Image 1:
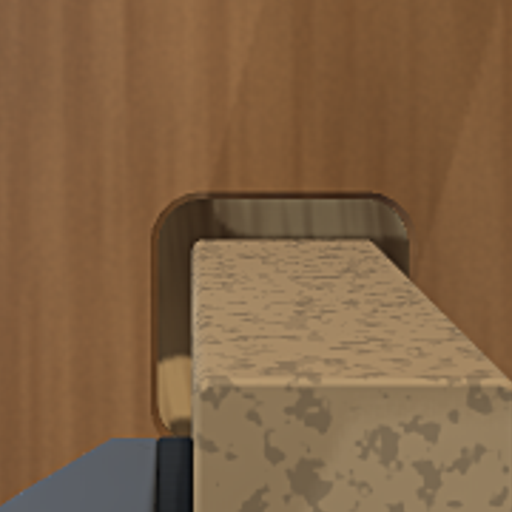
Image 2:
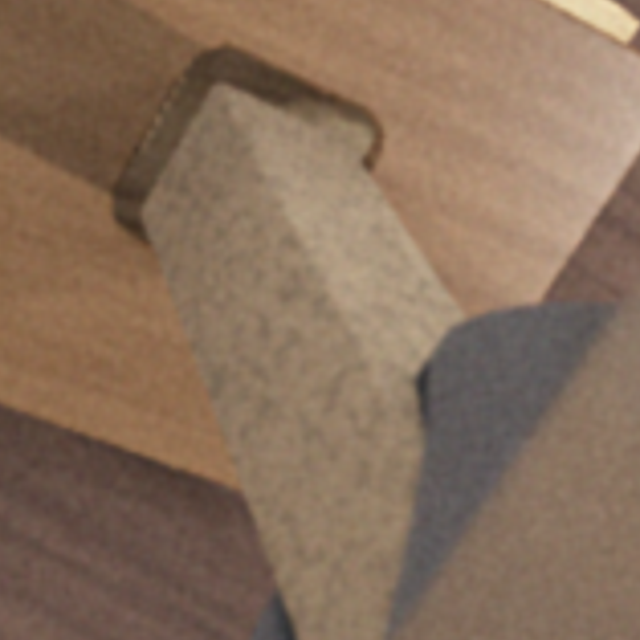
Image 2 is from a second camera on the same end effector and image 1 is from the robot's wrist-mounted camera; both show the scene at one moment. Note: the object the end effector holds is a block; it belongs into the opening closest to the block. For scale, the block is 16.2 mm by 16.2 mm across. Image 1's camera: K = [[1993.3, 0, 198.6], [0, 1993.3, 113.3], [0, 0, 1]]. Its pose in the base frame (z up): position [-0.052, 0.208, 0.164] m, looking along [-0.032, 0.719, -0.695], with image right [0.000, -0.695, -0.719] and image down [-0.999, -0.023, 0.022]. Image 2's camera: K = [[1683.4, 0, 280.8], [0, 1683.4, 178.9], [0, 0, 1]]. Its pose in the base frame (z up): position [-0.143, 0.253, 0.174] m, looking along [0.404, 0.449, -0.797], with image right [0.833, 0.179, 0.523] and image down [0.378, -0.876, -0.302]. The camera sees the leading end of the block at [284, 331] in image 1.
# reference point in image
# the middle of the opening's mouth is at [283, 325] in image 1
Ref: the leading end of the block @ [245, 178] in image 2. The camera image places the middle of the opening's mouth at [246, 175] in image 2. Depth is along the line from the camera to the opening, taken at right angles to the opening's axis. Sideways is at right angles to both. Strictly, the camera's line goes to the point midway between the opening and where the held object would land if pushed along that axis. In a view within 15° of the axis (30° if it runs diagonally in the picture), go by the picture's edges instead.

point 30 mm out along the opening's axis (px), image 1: [301, 381]
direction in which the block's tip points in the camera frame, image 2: [-0.24, -0.43, 0.87]
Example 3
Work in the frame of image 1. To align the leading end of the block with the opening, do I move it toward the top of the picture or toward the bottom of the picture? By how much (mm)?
0.4 mm up
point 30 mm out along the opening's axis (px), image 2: [322, 321]
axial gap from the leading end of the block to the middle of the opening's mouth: 1.1 mm
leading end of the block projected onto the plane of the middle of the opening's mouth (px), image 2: [242, 174]
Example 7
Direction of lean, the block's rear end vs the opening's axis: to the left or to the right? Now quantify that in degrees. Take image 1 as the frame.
0°
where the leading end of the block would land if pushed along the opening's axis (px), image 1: [283, 330]
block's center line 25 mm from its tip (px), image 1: [299, 376]
